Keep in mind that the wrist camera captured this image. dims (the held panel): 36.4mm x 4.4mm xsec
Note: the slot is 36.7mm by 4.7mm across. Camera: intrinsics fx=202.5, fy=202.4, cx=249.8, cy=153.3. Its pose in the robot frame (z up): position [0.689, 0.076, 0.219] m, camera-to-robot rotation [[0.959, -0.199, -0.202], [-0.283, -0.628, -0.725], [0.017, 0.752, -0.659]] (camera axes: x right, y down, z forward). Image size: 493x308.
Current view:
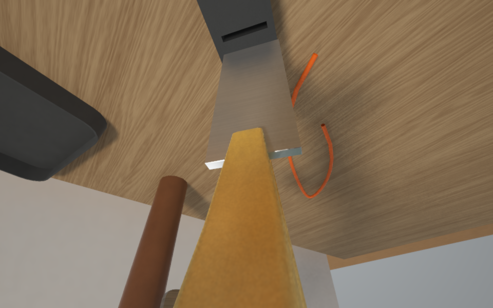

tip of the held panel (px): (251, 50)
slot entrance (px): (244, 32)
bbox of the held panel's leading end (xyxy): [223, 38, 279, 60]
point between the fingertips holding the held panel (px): (250, 137)
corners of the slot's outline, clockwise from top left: (221, 36), (266, 20), (267, 27), (223, 42)
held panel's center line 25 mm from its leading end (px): (251, 70)
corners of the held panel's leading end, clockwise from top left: (223, 54), (278, 38), (279, 45), (226, 60)
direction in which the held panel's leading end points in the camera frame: [0.00, -0.78, 0.63]
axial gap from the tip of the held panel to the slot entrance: 38.2 mm
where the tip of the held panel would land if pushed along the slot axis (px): (250, 29)
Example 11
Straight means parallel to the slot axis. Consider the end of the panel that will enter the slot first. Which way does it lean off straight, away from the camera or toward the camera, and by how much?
Toward the camera, 2°
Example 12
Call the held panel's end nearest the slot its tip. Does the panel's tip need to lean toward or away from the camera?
It needs to lean away from the camera.
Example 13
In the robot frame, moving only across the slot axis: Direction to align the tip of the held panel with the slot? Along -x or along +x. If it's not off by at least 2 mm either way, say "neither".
-x
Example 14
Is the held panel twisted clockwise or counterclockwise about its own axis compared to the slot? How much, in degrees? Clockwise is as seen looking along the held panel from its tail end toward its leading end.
clockwise, 1°
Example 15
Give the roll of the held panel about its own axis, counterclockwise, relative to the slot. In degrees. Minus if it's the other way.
-1
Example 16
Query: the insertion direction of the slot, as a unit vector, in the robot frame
[0.00, 0.00, -1.00]
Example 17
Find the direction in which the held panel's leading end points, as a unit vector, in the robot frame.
[0.03, 0.03, -1.00]
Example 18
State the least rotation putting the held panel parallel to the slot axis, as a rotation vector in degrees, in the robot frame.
[-2, 2, 0]
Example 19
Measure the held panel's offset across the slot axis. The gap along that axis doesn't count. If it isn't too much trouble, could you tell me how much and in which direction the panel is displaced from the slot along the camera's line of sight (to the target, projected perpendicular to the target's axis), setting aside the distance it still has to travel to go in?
1.5 mm toward the camera
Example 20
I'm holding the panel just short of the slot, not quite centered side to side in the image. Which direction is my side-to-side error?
Rightward.
